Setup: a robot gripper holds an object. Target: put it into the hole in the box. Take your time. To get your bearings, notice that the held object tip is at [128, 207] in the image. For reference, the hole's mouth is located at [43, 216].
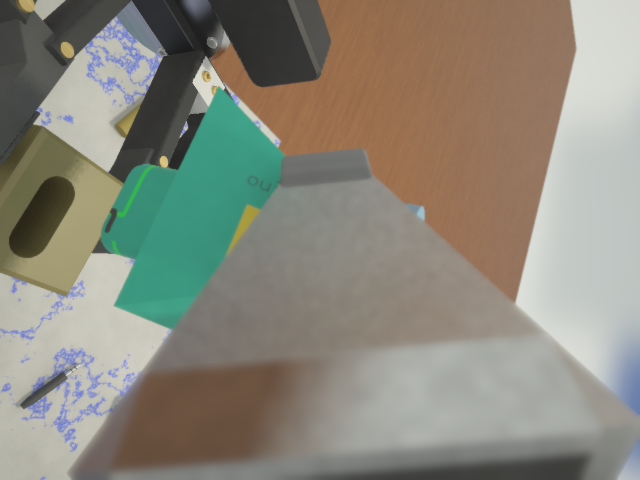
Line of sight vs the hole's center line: 32°
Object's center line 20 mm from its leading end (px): [191, 222]
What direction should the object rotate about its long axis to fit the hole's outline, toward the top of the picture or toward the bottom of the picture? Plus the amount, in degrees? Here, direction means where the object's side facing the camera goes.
1° down
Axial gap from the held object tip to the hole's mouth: 31.0 mm
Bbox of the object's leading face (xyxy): [101, 165, 153, 250]
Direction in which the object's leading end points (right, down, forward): [-0.93, -0.21, 0.31]
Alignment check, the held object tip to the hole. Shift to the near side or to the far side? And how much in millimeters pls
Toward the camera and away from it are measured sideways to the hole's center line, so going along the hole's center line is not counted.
1.3 mm to the near side
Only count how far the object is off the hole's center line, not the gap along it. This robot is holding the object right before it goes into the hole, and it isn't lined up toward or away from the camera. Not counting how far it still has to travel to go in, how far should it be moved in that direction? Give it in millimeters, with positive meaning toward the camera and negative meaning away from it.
+1.3 mm
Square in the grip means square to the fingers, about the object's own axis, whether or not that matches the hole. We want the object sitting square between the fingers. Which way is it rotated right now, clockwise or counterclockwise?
Right now it's rotated counterclockwise, by 32°.
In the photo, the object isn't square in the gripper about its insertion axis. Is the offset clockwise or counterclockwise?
Counterclockwise
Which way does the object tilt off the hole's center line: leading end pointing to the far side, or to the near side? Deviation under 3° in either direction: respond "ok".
Near side
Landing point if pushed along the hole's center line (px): [59, 187]
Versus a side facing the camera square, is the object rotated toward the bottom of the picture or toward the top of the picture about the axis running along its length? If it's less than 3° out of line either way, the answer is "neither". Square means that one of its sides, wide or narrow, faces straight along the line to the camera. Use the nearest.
Up
